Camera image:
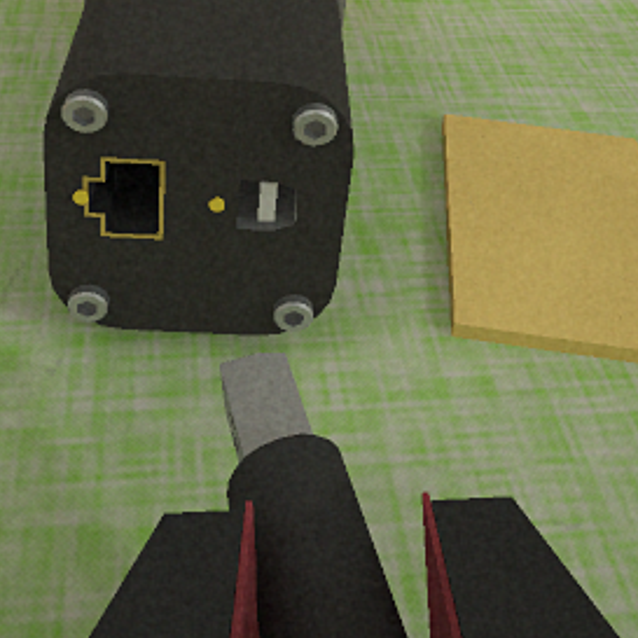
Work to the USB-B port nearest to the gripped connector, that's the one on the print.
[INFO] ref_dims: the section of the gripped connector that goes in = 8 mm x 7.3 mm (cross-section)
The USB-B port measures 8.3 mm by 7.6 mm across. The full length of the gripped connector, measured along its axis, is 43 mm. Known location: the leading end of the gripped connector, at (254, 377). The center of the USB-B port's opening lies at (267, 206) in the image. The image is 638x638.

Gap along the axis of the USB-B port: 25 mm

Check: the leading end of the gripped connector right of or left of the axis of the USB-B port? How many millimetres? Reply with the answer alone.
Left, 1 mm

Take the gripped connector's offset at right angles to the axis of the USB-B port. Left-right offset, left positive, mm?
1 mm

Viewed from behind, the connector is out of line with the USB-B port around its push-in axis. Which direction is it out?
Counterclockwise

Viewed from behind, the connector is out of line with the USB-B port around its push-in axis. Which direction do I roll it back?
Clockwise

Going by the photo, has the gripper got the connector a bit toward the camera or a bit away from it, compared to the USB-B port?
A bit away from the camera, 2 mm.

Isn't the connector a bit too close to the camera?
No
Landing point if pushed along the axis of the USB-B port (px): (258, 220)
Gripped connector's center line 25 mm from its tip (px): (324, 608)
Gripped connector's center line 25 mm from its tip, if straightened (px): (247, 618)

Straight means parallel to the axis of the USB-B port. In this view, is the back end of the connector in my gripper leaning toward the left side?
No
